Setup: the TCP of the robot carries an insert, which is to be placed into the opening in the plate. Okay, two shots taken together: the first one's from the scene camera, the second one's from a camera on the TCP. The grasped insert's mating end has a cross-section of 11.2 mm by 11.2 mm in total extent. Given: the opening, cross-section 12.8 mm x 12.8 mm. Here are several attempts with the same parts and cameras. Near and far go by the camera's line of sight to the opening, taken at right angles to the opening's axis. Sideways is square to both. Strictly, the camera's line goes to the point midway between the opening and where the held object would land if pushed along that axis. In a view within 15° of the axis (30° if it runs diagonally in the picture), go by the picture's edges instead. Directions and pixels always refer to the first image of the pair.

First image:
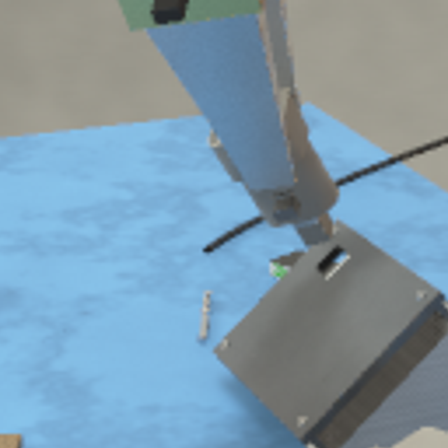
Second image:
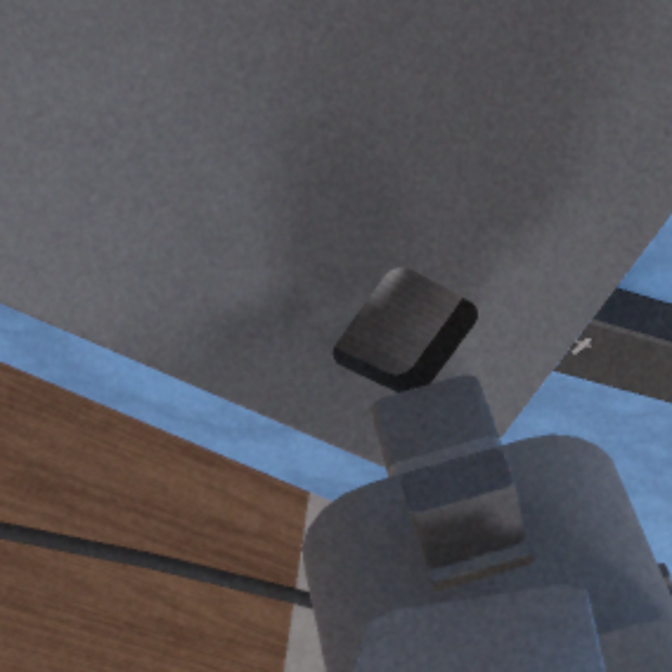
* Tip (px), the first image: [319, 234]
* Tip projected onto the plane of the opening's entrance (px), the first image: [338, 254]
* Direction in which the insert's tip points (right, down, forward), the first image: [0.43, 0.70, 0.57]

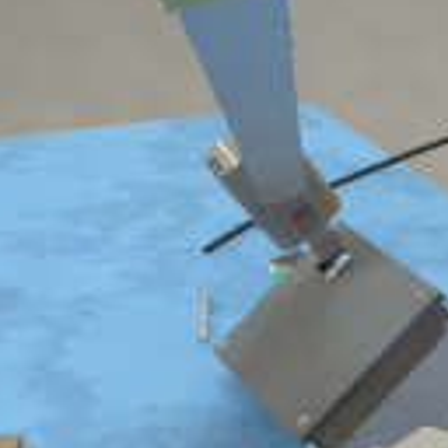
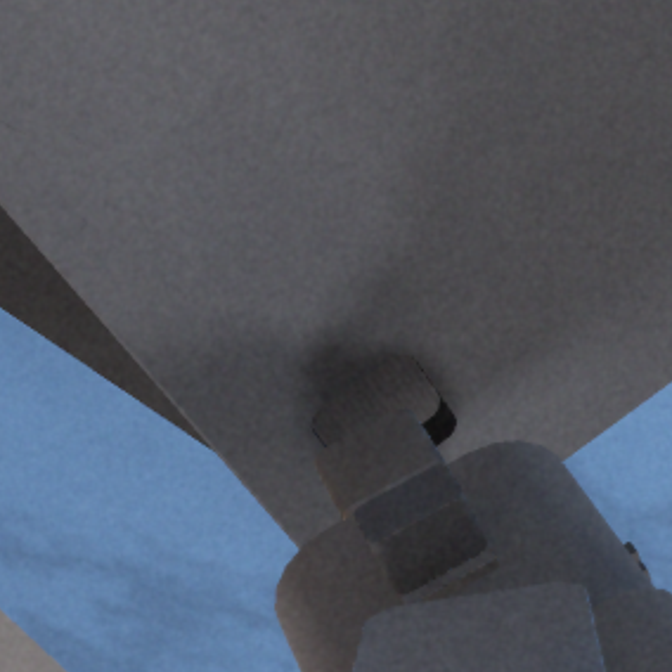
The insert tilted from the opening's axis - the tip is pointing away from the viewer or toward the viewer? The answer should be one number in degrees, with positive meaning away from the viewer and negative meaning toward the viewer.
0
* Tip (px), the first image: [330, 248]
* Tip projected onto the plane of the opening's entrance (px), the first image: [337, 255]
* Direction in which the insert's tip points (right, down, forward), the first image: [0.55, 0.65, 0.52]

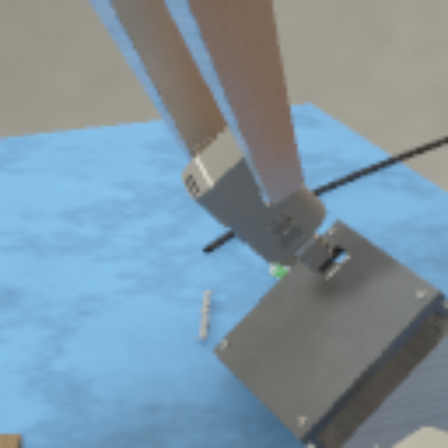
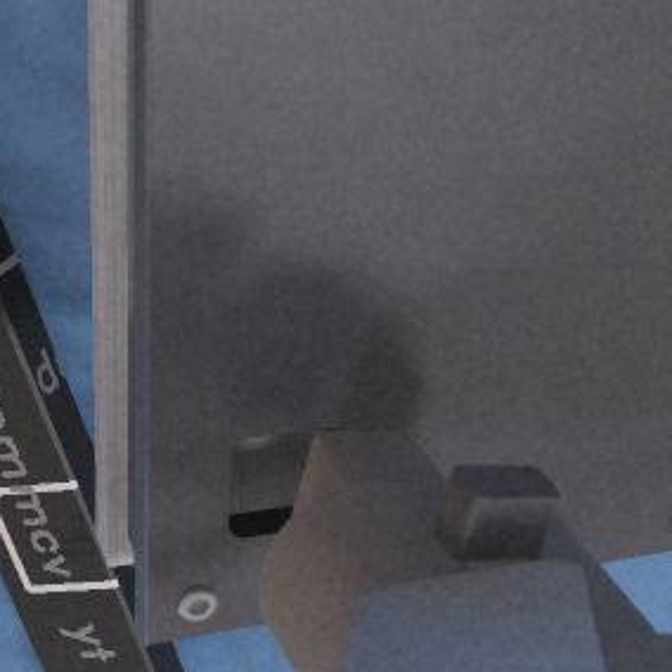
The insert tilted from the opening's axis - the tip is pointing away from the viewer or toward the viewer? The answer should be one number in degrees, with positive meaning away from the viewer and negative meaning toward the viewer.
0
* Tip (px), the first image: [320, 256]
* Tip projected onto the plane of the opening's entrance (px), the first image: [335, 273]
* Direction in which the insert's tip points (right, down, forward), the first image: [0.61, 0.59, 0.53]

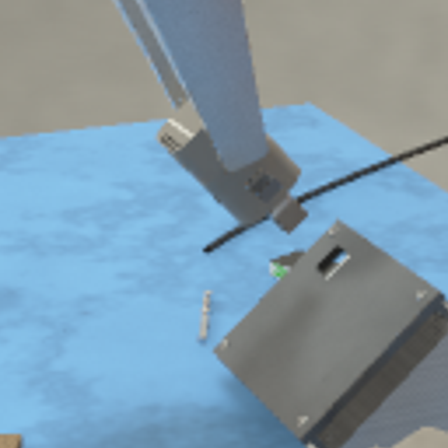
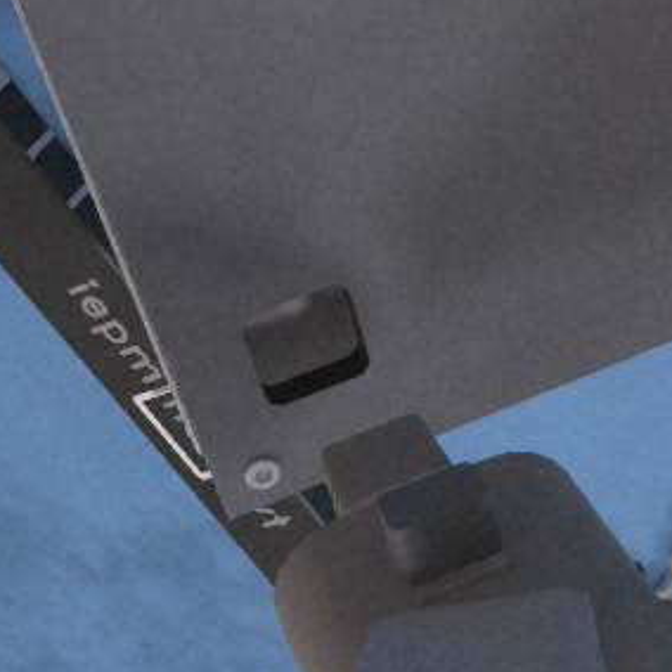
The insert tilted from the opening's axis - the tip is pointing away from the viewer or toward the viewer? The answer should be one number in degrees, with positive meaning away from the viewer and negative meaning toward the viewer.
0
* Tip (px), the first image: [293, 220]
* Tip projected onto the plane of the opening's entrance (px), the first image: [332, 261]
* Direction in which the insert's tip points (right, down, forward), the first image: [0.58, 0.62, 0.53]

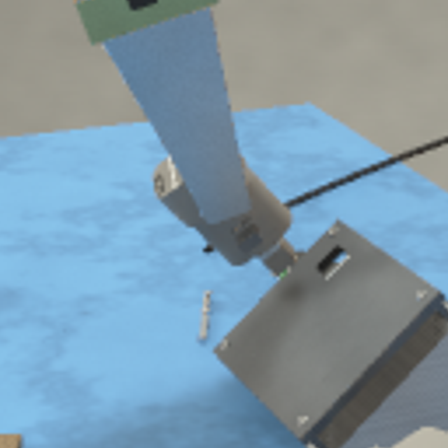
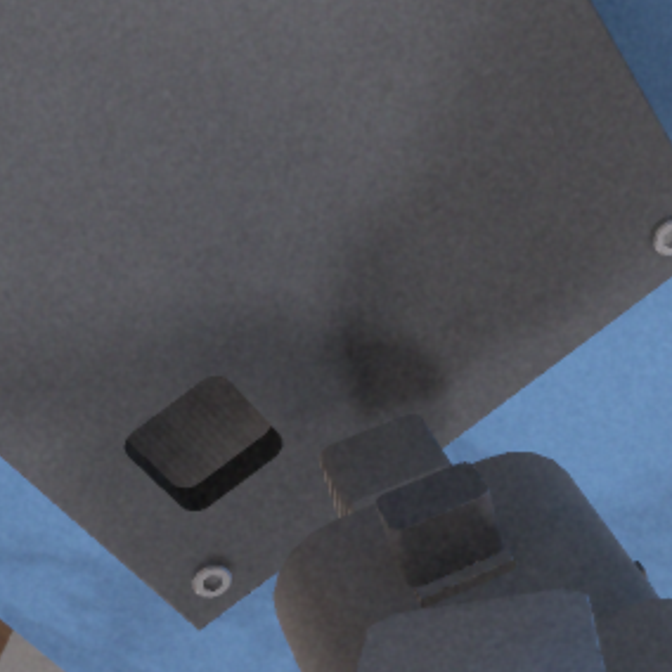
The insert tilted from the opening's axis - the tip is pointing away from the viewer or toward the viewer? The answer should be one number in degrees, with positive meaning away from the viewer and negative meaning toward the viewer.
-1
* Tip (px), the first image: [285, 262]
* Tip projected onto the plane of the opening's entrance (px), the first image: [300, 278]
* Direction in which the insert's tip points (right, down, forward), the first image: [0.59, 0.63, 0.51]
